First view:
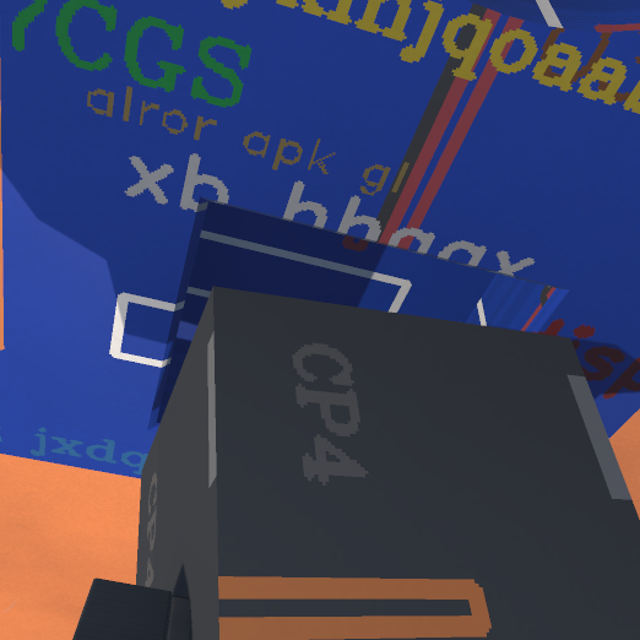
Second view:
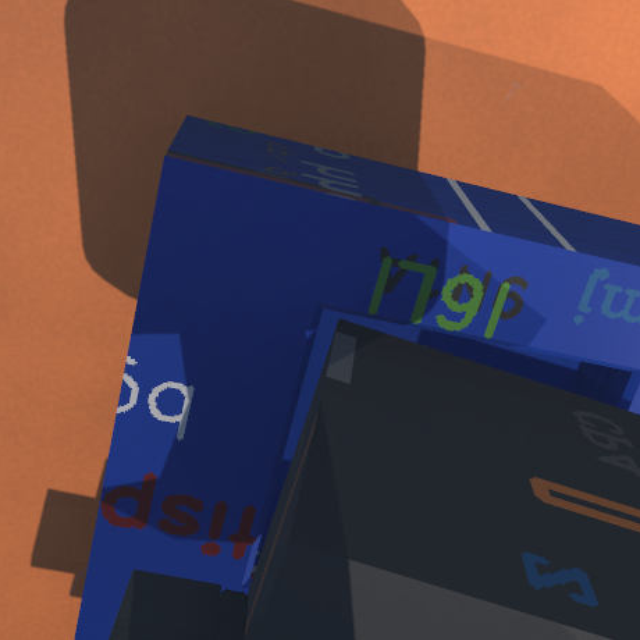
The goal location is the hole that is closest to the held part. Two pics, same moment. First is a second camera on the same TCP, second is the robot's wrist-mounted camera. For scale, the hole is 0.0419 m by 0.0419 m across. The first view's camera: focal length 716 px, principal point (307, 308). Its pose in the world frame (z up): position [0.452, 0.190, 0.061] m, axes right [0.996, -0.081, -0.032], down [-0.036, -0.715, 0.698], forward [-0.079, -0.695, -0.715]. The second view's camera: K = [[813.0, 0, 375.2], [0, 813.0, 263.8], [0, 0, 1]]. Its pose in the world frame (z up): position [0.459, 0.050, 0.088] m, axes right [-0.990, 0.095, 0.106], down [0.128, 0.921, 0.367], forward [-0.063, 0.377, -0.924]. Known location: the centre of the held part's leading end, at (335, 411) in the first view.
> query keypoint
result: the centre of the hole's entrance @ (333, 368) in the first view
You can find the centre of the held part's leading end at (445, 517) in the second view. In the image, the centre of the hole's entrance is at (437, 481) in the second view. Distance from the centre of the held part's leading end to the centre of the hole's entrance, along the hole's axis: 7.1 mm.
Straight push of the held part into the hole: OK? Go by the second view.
Not yet. Tilt the held part's rear end 5° to the right and 10° away from the viewer, pivoting on its leading end. Roll it 3° anticlockwise, as seen from its rear end. Then push it straight in.
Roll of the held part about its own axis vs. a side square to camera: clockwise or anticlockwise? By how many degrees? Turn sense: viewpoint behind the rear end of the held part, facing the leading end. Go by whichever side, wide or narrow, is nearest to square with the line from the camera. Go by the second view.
clockwise, 25°
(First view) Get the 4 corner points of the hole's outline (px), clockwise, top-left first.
(207, 206), (557, 293), (420, 479), (154, 428)
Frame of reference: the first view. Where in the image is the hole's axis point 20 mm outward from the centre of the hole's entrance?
(333, 503)
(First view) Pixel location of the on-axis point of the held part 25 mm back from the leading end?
(363, 622)
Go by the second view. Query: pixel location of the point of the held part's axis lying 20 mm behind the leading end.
(458, 621)
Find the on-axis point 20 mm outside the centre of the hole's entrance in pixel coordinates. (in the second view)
(469, 592)
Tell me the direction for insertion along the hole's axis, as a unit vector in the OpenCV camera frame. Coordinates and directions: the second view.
[-0.11, -0.37, 0.92]
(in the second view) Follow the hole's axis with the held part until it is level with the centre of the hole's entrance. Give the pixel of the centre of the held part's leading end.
(435, 482)
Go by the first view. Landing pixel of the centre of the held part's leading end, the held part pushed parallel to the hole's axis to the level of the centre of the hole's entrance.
(335, 368)
